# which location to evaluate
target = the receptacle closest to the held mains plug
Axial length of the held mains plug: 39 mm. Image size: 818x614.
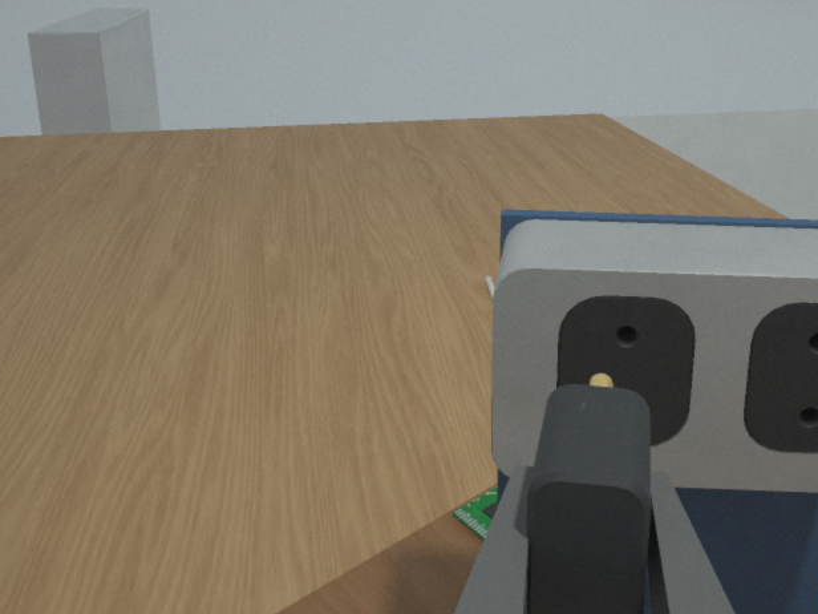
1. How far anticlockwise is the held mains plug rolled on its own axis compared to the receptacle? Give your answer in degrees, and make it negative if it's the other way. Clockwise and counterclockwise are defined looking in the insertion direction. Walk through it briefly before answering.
Across its tip, its midline runs from (588, 424) to (609, 426)
Matched to the receptacle, that would run from (588, 424) to (609, 426)
So it's rolled about 0°
Final answer: 0
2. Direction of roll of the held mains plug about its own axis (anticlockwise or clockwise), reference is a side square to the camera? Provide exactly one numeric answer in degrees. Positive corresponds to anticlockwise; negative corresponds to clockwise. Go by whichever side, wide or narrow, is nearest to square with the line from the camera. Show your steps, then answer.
Across its tip, its midline runs from (588, 424) to (609, 426)
Square to the camera, that would run from (588, 423) to (609, 426)
So it's rolled about 2° anticlockwise
Final answer: 2
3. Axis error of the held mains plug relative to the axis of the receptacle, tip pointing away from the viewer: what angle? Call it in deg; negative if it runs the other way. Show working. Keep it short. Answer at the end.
Tip at (599, 425)
30 mm back along its center line: (588, 539)
If it were straight, that would be at (606, 537)
The difference has a component of 1.6 px away from the viewer
At about 5.34 px/mm, that's 1.6 / 5.34 = 0.3 mm
Its back end leans asin(0.3 / 30) = 1° that way, so its tip points toward the viewer
Final answer: -1
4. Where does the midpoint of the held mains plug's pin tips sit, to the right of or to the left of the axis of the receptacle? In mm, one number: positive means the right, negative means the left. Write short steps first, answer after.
Tip at (599, 425), receptacle at (624, 373)
Gap along the axis ≈ 26.9 mm
Pushed straight in, it lands at (594, 355)
Its miss has a component of 28.1 px to the left
Scale that way ≈ 4.39 px/mm
Offset = 28.1 / 4.39 = 6.4 mm
Final answer: -6.4
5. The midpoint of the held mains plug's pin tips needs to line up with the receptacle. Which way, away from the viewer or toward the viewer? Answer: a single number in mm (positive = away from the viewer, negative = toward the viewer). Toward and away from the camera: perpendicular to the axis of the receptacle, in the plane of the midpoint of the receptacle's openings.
5.3
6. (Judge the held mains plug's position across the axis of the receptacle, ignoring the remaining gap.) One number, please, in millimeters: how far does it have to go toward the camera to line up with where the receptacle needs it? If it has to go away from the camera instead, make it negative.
-5.3 mm
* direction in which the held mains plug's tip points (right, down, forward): [0.11, -0.28, 0.95]
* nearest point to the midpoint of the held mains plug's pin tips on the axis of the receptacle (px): (634, 446)
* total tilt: 5°
